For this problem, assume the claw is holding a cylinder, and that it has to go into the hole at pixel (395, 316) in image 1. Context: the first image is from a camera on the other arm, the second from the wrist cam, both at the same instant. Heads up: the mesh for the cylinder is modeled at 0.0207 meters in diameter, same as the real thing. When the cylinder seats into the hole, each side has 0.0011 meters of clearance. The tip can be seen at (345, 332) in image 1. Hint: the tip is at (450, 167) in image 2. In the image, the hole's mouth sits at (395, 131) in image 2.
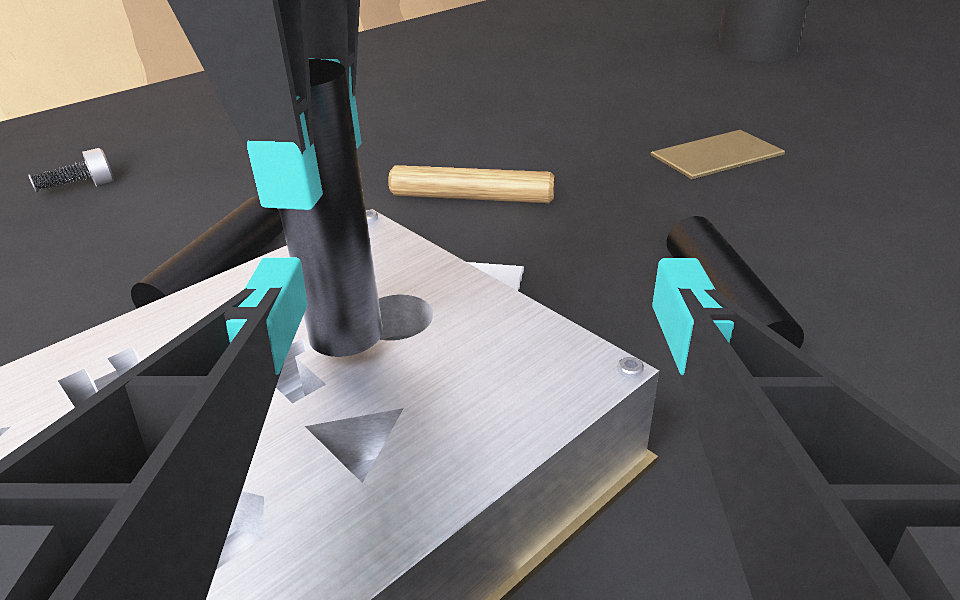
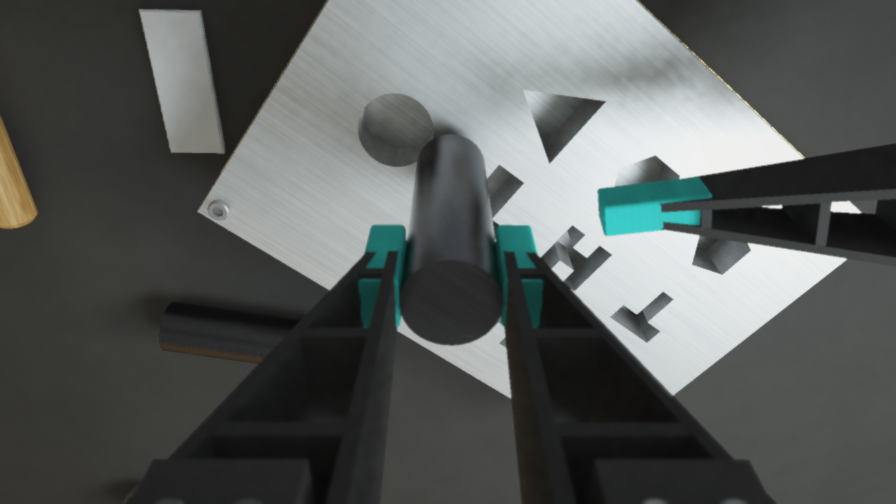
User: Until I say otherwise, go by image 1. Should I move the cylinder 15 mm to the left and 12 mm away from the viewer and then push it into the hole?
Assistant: Not yet. That move goes the wrong way. Move the cylinder 15 mm to the right and 12 mm away from the viewer. Then push it straight in.
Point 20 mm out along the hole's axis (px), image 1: (388, 260)
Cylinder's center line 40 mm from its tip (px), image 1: (322, 205)
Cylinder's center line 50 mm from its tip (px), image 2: (450, 249)
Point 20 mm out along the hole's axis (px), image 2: (390, 155)
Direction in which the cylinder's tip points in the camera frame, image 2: [0.00, -0.51, 0.86]
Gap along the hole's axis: 6 mm
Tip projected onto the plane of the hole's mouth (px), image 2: (450, 160)
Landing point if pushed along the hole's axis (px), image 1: (348, 349)
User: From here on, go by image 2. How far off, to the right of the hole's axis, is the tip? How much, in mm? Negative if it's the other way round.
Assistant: +18
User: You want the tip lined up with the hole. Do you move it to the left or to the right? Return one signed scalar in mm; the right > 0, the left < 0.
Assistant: -18
